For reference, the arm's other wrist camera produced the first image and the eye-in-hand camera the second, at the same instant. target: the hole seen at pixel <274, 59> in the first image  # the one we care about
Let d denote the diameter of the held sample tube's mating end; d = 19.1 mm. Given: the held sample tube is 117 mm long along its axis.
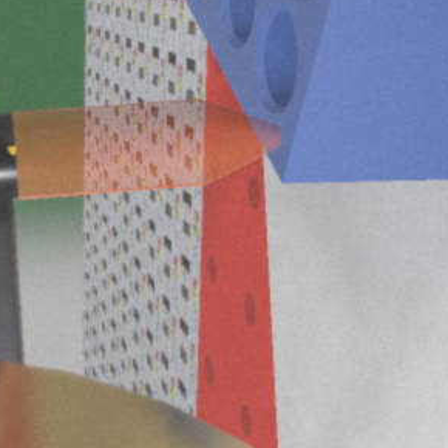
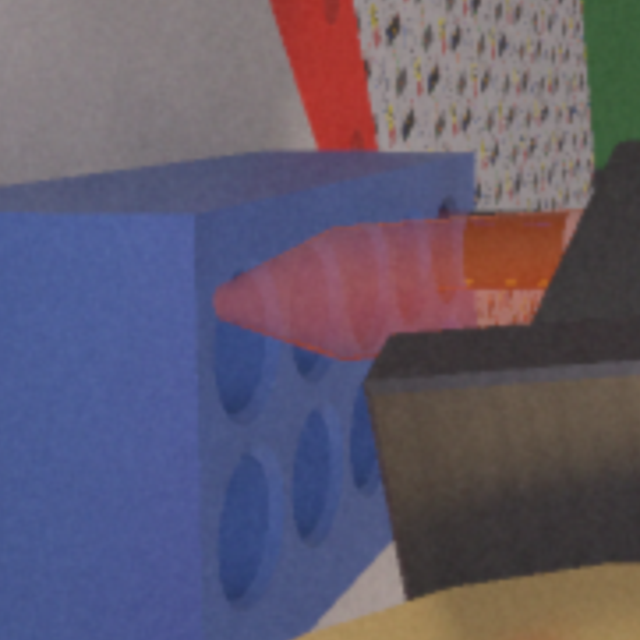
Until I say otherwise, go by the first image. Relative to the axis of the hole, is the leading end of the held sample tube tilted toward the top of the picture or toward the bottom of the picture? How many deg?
3.4 degrees up
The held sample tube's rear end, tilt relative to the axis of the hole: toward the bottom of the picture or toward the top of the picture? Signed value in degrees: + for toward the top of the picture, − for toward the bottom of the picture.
-3.4
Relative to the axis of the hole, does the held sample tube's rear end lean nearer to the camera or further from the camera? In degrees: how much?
3.6 degrees further
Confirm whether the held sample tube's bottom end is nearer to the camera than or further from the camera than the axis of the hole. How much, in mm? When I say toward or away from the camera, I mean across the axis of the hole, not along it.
9.2 mm nearer
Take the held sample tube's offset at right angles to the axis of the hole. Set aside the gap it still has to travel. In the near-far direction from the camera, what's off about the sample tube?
It's too near the camera.
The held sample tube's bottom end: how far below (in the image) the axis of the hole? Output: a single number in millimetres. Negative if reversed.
17.2
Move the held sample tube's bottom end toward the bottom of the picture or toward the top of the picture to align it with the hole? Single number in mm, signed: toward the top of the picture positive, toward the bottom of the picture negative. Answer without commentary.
17.2
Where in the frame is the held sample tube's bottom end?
(278, 135)
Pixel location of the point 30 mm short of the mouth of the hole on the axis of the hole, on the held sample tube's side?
(145, 60)
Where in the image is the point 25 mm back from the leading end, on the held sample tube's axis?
(164, 144)
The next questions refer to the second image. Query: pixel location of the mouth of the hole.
(249, 342)
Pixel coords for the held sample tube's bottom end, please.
(220, 302)
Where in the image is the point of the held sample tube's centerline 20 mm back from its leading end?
(361, 291)
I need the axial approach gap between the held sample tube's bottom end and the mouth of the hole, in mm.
3.1
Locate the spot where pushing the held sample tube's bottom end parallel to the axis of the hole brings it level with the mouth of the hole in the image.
(199, 302)
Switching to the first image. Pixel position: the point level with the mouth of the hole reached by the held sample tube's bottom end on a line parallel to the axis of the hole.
(292, 135)
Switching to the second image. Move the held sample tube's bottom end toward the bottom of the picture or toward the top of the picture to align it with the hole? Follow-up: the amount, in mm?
5.8 mm down
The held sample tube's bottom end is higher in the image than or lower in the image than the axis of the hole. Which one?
higher
